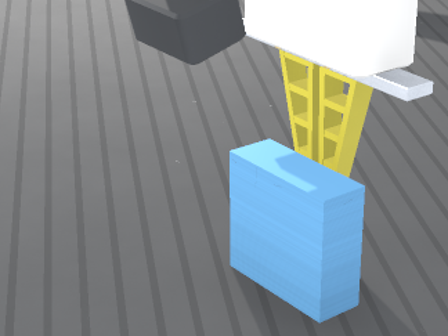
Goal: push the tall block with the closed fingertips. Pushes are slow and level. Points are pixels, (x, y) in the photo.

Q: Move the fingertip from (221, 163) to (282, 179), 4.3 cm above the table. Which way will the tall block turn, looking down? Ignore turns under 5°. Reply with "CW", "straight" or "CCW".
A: CW
